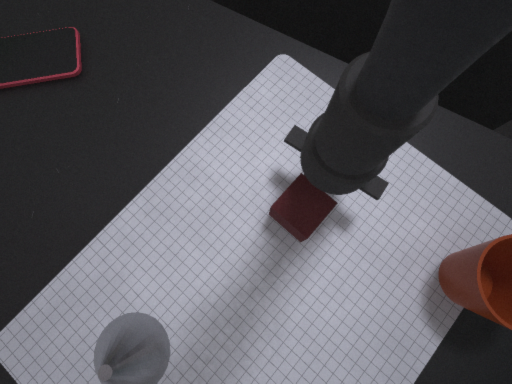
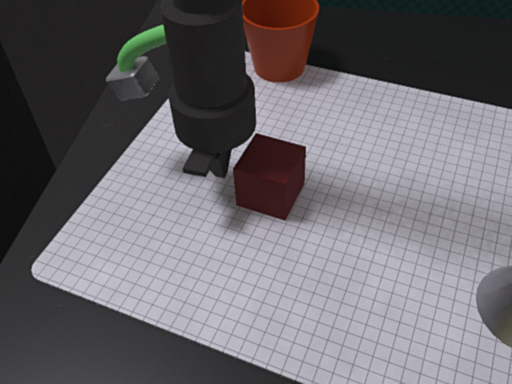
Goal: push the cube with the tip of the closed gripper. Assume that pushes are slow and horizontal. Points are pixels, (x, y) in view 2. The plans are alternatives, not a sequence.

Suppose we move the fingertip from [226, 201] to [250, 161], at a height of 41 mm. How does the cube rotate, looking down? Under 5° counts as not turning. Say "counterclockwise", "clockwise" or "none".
clockwise

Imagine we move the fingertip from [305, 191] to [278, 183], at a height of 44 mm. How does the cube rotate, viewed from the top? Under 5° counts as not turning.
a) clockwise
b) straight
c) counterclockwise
a

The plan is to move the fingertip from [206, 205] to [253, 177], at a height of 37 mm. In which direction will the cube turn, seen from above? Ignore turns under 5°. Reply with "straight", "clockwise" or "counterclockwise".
straight
